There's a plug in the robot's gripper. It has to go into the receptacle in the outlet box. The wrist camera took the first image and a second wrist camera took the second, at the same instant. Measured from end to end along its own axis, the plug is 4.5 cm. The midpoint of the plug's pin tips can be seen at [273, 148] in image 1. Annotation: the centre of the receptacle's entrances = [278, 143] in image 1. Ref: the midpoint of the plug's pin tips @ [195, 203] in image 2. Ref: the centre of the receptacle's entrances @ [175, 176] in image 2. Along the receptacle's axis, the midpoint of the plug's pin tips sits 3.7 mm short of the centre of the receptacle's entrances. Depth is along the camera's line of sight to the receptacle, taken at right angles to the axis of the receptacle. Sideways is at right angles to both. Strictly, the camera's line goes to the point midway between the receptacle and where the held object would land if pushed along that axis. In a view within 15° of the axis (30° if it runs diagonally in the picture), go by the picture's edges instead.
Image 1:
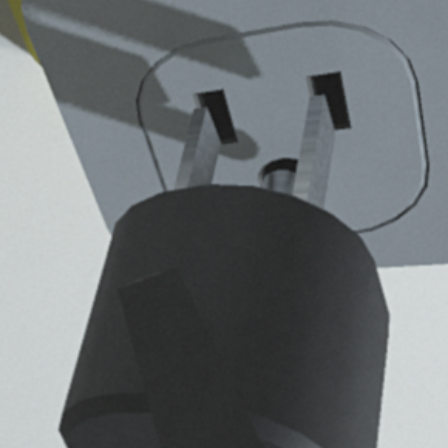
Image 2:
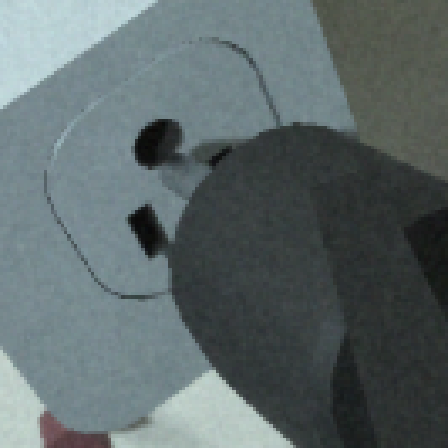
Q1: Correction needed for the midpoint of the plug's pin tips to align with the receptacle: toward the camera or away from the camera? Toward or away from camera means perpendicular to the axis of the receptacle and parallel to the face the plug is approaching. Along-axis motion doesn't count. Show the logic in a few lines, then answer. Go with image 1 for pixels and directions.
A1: Image 1: tip at [273, 148], receptacle at [278, 143]
Image 2: tip at [195, 203], receptacle at [175, 176]
Let g be the gap along the axis, d the offset away from image 1's camera, and s the offset to the right in image 1
s ≈ -0.5 mm
In image 1 it looks 0.6 mm out along the axis: 0.65 g + 0.76 d = 0.6
In image 2 it looks 4.1 mm out along the axis: 0.67 g - 0.65 d - 0.35 s = 4.1
Solving: g = 3.6 mm, d = -2.3 mm
Final answer: away
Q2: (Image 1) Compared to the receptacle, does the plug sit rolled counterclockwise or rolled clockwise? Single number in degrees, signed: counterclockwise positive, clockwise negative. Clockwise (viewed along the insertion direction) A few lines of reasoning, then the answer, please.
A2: Across its tip, its midline runs from [213, 152] to [339, 143]
Matched to the receptacle, that would run from [212, 151] to [339, 144]
So it's rolled about 2° counterclockwise
Final answer: 2
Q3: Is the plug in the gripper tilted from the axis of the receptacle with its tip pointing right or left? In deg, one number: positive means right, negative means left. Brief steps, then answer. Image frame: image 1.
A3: Tip at [273, 148]
20 mm back along its center line: [247, 286]
If it were straight, that would be at [260, 272]
The difference has a component of 11.5 px left
At about 10.02 px/mm, that's 11.5 / 10.02 = 1.1 mm
Its rear end leans asin(1.1 / 20) = 3° that way, so its tip points right
Final answer: 3
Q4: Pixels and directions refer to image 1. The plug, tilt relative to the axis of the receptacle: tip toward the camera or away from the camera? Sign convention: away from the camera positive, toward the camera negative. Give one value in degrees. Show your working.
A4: Tip at [273, 148]
20 mm back along its center line: [247, 286]
If it were straight, that would be at [260, 272]
The difference has a component of 17.8 px away from the camera
At about 6.26 px/mm, that's 17.8 / 6.26 = 2.8 mm
Its rear end leans asin(2.8 / 20) = 8° that way, so its tip points toward the camera
Final answer: -8
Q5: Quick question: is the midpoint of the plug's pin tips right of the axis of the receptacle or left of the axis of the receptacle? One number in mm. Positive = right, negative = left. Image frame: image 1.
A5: -0.5
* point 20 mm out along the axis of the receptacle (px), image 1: [265, 262]
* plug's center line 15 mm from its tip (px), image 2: [265, 251]
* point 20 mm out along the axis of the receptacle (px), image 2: [262, 262]
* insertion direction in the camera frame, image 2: [-0.38, -0.45, 0.81]
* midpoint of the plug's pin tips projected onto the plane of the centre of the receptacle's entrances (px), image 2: [181, 189]
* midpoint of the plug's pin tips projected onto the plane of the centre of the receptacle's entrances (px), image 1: [276, 128]
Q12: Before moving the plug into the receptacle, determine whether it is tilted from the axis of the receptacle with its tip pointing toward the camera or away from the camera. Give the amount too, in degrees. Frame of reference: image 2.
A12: 6° away
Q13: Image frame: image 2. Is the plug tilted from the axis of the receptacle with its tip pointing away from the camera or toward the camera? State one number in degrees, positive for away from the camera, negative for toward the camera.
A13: 6
